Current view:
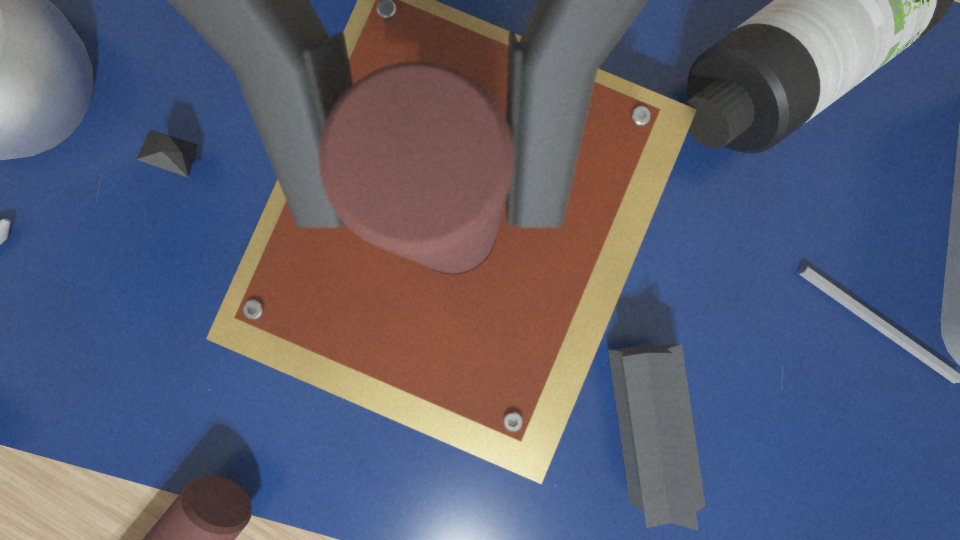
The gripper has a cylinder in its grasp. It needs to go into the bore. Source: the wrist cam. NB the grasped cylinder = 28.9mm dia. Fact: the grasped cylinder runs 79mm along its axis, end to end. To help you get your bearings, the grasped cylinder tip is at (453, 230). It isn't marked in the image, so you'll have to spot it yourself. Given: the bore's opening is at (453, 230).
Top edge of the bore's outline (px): (453, 187)
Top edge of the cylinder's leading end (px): (453, 192)
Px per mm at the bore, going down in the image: 3.0
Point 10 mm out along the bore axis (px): (450, 226)
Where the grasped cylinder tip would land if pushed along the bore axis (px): (453, 230)
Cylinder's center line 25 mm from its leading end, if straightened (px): (446, 217)
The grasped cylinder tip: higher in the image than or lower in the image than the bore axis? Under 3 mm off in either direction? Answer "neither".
neither
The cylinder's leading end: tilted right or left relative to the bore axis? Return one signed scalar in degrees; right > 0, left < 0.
0
